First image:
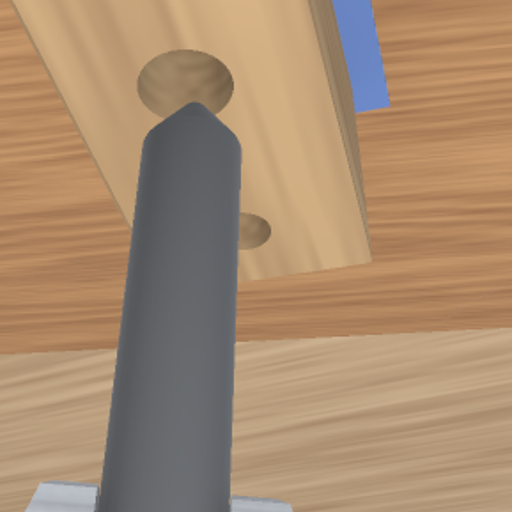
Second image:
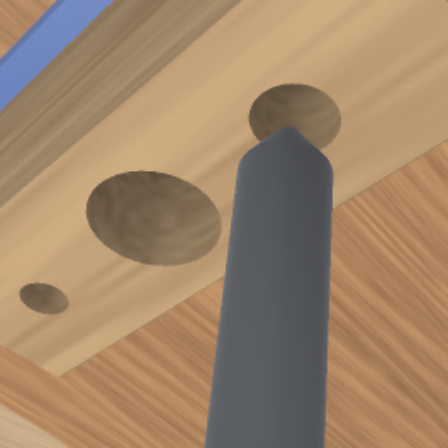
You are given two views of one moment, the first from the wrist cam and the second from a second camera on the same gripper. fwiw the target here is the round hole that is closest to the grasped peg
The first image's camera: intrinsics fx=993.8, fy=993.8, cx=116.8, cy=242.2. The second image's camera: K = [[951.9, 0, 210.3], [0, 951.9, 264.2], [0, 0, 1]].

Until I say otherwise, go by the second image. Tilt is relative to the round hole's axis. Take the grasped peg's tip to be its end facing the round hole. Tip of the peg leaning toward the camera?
Yes
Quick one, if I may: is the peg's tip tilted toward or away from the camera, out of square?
Toward
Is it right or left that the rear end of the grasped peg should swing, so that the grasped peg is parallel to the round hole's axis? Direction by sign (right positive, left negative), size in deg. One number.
-1
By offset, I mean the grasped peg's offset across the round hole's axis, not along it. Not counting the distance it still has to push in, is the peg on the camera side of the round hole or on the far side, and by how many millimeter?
On the camera side, 1.1 mm.
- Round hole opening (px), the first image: (185, 87)
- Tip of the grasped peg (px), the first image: (194, 111)
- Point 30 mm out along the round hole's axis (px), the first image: (177, 289)
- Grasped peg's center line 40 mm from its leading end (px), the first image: (171, 412)
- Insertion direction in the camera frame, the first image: [0.07, -0.78, 0.63]
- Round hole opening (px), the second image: (294, 120)
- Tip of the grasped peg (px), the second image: (288, 135)
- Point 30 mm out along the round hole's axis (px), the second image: (276, 308)
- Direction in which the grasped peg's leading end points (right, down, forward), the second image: [0.10, -0.77, 0.63]
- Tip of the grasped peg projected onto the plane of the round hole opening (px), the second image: (290, 113)
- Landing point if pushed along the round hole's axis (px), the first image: (195, 87)
